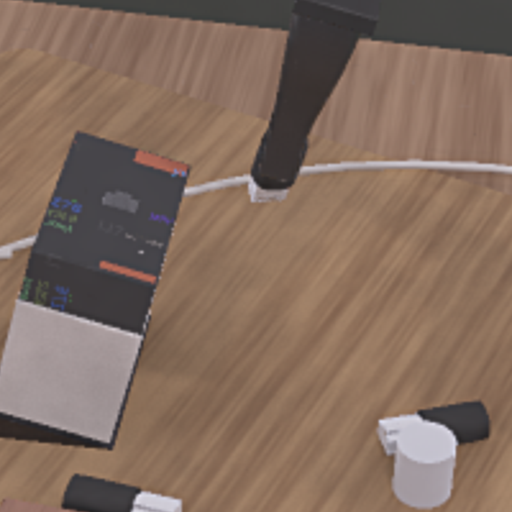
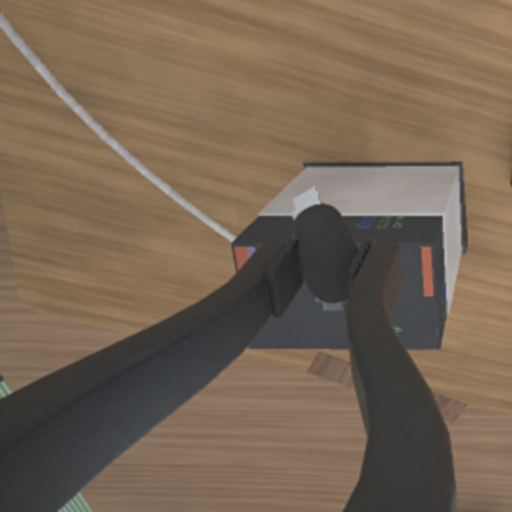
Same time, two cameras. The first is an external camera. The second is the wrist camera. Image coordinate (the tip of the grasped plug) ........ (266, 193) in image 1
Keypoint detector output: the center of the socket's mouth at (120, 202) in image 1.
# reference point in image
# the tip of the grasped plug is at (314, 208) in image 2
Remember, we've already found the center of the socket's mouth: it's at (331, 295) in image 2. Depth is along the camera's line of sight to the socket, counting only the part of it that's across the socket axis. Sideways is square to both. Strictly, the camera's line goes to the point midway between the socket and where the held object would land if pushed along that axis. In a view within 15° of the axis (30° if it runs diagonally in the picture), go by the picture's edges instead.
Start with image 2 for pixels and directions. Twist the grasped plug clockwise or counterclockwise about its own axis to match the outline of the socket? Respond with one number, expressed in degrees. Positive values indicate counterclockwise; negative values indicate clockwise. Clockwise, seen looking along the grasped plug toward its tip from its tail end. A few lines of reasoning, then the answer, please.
Across its tip, its midline runs from (300, 216) to (328, 200)
Matched to the socket, that would run from (298, 211) to (329, 205)
So it's rolled about 23° counterclockwise
Final answer: -23
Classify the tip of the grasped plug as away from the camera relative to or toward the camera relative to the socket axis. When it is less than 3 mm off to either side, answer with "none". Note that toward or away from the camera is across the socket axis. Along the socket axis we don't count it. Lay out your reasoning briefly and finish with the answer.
Image 2: tip at (314, 208), socket at (331, 295)
Image 1: tip at (266, 193), socket at (120, 202)
Let g be the gap along the axis, d the offset away from image 2's camera, and s the offset to the right in image 2
s ≈ -19.8 mm
In image 2 it looks -18.8 mm out along the axis: 0.59 g + 0.8 d + 0.06 s = -18.8
In image 1 it looks 47.0 mm across the axis (right is positive): -0.8 d - 0.6 s = 47.0
Solving: g = 29.7 mm, d = -43.9 mm
Final answer: Toward
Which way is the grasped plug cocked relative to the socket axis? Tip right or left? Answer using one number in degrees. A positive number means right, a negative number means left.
-21
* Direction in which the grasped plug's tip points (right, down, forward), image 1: [-0.21, 0.40, 0.89]
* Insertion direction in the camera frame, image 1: [-0.29, 0.73, 0.61]
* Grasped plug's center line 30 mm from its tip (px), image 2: (329, 255)
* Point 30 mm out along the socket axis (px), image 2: (301, 348)
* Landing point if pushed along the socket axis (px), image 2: (344, 172)
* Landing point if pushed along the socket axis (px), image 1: (244, 256)
